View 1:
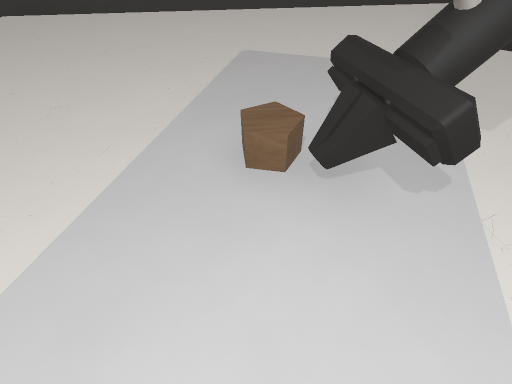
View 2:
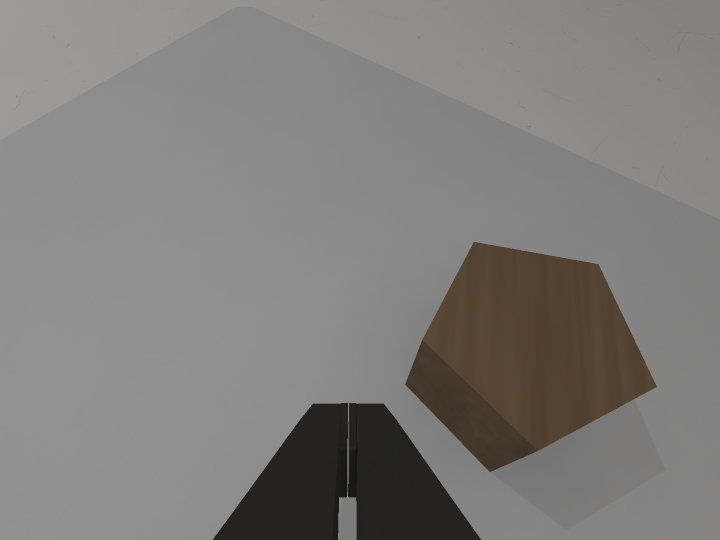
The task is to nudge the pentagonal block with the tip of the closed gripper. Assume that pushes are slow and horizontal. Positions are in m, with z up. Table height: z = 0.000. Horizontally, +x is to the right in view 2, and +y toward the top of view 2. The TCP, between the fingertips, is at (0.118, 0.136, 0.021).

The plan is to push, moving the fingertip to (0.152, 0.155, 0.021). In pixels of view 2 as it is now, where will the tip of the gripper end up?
(481, 348)

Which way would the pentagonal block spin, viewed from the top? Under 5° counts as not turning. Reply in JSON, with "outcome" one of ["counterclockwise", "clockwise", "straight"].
{"outcome": "clockwise"}

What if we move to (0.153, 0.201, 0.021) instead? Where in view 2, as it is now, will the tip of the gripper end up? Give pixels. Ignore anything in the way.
(461, 210)
